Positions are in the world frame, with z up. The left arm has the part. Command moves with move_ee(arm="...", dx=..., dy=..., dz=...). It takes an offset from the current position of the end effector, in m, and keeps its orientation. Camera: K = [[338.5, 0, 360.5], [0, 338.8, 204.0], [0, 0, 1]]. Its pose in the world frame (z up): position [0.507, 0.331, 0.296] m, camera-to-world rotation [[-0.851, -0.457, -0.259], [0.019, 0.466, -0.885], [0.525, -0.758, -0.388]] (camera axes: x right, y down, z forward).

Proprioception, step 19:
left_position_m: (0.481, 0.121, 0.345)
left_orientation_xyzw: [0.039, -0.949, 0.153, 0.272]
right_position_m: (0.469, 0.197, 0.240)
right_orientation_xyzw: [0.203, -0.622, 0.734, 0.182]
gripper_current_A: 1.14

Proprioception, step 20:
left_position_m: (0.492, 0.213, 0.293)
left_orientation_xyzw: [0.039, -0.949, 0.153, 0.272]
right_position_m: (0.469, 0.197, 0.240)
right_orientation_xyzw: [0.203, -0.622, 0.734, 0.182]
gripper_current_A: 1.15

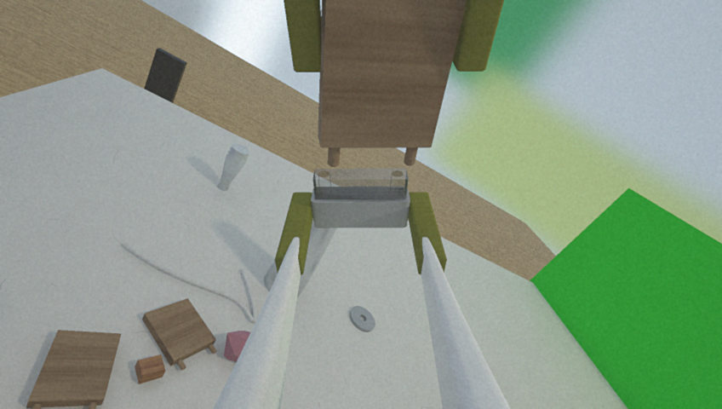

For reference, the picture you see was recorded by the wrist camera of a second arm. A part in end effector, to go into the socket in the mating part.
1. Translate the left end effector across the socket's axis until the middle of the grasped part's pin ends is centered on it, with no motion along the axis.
move_ee(arm="left", dx=0.004, dy=-0.006, dz=-0.001)

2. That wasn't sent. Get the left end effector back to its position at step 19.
move_ee(arm="left", dx=-0.011, dy=-0.092, dz=0.052)

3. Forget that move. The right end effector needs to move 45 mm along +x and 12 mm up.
move_ee(arm="right", dx=0.045, dy=0.000, dz=0.012)
